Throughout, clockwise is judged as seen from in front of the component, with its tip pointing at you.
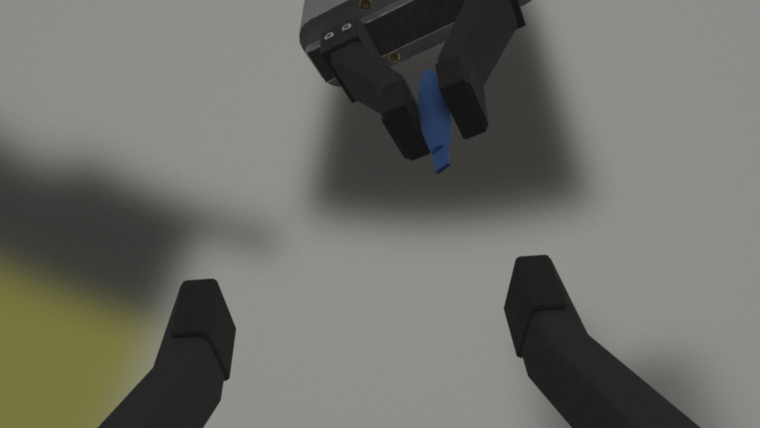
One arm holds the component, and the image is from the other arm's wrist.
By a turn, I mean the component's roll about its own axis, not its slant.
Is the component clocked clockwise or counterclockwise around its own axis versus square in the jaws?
counterclockwise
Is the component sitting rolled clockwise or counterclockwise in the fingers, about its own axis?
counterclockwise
